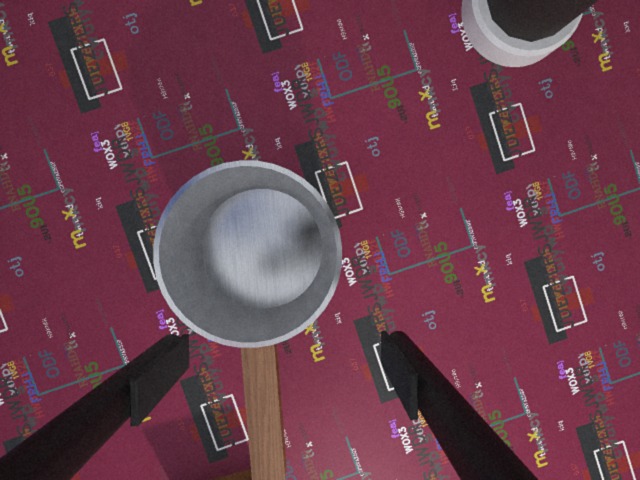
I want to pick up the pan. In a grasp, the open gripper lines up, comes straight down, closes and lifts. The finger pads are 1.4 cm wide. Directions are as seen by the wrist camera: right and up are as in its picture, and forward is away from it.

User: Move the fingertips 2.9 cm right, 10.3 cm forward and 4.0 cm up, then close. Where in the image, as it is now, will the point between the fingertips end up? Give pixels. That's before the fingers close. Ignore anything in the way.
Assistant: [341, 246]

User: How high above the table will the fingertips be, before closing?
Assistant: 3.7 cm

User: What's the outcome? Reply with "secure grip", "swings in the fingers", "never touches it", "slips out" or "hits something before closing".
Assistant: secure grip

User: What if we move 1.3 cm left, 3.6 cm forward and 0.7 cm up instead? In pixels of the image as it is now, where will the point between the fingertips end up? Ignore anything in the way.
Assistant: [268, 311]

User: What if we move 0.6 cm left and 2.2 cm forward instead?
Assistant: [277, 333]
